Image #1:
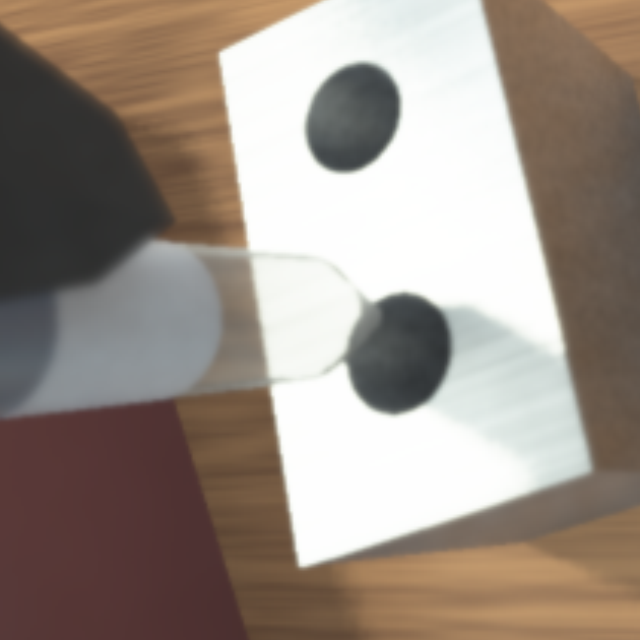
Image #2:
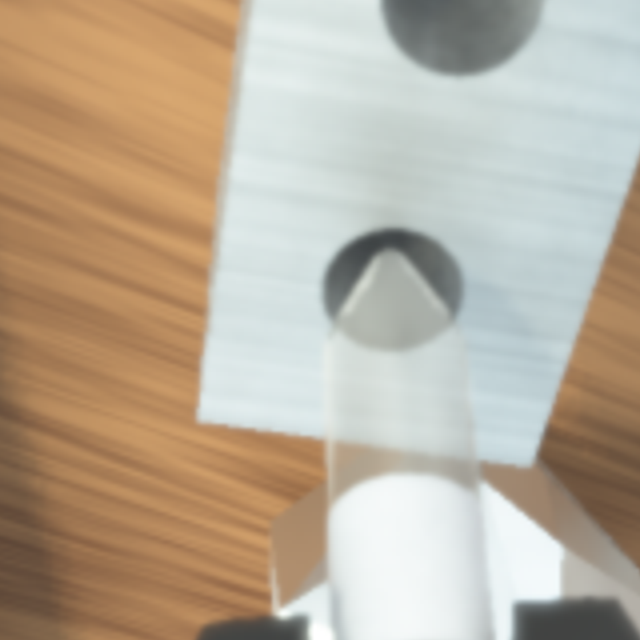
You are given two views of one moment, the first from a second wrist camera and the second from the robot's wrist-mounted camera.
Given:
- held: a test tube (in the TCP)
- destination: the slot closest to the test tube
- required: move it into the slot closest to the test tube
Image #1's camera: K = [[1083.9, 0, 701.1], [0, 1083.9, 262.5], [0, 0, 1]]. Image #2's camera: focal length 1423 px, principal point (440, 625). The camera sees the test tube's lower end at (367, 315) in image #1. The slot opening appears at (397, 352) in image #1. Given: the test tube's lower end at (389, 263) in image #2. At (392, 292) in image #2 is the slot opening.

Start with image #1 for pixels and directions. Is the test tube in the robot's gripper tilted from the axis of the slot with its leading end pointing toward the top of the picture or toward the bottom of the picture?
up
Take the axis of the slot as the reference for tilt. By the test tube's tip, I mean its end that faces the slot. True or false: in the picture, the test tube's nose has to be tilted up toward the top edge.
False
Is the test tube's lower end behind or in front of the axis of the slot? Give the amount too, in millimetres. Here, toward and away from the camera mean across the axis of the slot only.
behind, 2.6 mm
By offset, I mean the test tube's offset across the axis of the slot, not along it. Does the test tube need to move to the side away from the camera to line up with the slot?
No
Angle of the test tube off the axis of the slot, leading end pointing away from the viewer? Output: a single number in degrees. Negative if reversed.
7
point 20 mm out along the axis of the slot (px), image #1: (229, 322)
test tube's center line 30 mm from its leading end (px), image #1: (96, 321)
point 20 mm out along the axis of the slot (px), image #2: (405, 452)
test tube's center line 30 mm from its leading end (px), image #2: (409, 584)
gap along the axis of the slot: 1.8 mm
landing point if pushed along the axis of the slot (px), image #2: (388, 250)
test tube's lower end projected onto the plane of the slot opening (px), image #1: (380, 318)
